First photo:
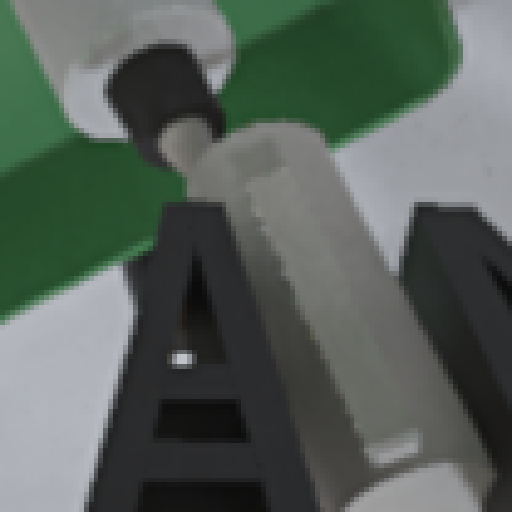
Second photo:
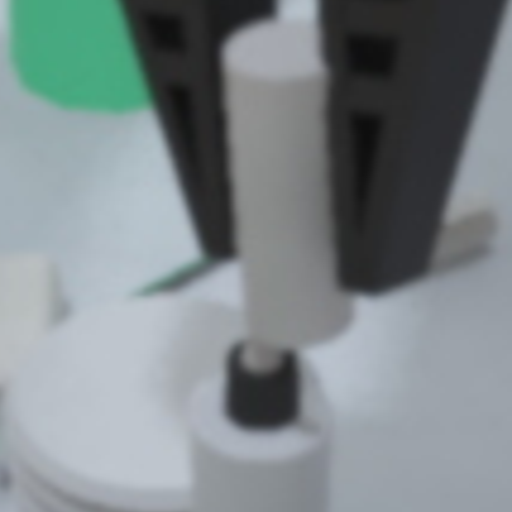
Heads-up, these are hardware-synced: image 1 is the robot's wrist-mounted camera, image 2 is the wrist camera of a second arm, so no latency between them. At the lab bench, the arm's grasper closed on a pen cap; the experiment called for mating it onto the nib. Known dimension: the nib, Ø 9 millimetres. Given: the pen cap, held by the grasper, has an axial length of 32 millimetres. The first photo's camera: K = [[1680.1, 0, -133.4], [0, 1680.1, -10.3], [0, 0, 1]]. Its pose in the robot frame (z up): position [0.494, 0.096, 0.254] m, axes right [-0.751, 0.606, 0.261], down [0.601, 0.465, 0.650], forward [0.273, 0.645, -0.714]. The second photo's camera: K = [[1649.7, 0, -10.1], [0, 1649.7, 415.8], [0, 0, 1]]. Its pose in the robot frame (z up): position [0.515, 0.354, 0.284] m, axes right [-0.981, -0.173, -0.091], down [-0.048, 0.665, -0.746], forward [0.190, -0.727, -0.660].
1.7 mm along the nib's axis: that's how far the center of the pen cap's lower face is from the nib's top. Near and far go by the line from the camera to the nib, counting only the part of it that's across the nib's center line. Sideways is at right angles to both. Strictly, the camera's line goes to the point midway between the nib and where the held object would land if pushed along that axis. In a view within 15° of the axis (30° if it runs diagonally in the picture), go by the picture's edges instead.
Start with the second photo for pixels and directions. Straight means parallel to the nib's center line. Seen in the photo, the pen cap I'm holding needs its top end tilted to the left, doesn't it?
No
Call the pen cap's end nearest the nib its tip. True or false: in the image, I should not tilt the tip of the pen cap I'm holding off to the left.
False
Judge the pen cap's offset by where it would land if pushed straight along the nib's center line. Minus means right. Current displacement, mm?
-3.8 mm
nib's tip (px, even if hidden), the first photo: (206, 178)
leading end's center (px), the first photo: (255, 169)
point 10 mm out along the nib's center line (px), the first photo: (257, 269)
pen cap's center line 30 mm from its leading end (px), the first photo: (406, 488)
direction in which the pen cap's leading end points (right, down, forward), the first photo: [-0.19, -0.67, 0.72]
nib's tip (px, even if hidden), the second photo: (263, 324)
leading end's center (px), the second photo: (299, 316)
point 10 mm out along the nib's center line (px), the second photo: (265, 249)
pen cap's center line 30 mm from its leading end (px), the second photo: (289, 64)
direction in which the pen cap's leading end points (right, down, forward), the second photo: [0.15, 0.77, 0.62]
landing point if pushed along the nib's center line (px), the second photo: (299, 329)
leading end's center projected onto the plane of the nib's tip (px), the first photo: (247, 154)
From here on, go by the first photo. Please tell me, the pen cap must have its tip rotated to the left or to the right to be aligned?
To the left.
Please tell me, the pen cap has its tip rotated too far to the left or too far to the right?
Too far to the right.
